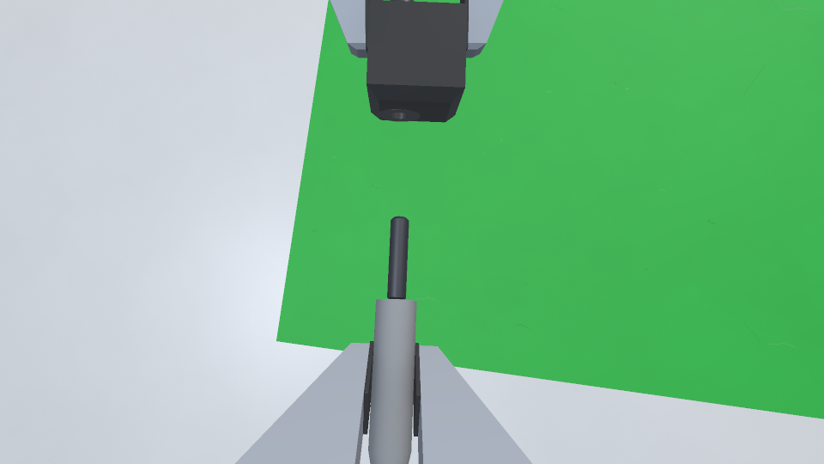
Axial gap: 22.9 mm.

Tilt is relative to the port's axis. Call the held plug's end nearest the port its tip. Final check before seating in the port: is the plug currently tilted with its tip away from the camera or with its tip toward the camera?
It is tilted with its tip 7° away from the camera.
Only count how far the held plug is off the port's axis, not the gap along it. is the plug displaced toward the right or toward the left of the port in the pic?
toward the right
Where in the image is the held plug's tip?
(400, 217)
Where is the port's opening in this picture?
(398, 115)
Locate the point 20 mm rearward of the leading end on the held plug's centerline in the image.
(395, 310)
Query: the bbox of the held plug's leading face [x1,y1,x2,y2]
[393, 216, 406, 219]
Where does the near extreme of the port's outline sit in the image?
(399, 112)
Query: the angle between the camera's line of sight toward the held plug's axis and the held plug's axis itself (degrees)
77
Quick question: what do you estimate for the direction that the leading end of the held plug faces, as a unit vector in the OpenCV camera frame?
[0.04, -0.98, 0.20]
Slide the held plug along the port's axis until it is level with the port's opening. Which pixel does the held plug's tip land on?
(403, 114)
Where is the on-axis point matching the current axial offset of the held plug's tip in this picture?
(395, 217)
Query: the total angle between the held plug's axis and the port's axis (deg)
8
